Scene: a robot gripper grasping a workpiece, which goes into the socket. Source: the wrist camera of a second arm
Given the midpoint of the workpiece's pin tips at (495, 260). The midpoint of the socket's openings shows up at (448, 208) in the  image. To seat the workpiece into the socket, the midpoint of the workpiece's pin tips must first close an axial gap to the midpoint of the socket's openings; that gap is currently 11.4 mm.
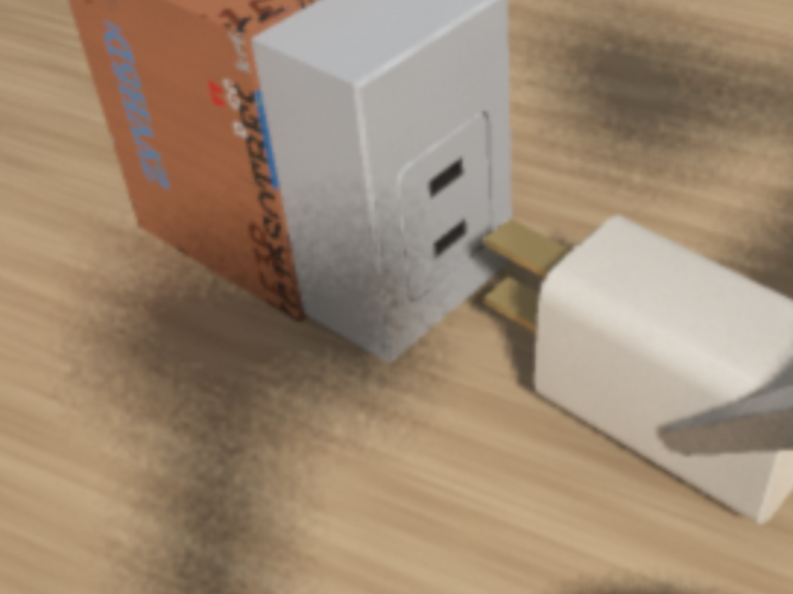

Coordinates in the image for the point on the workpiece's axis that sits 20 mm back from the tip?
(595, 315)
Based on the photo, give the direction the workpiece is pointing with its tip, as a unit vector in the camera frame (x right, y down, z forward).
[-0.78, -0.45, 0.43]
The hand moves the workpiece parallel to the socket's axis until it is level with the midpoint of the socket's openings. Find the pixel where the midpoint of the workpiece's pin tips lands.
(442, 233)
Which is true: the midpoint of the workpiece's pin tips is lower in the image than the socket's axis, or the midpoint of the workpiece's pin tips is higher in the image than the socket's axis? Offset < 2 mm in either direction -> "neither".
lower
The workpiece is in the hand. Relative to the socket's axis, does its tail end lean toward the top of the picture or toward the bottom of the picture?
down
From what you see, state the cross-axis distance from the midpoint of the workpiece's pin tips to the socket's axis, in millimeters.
4.5
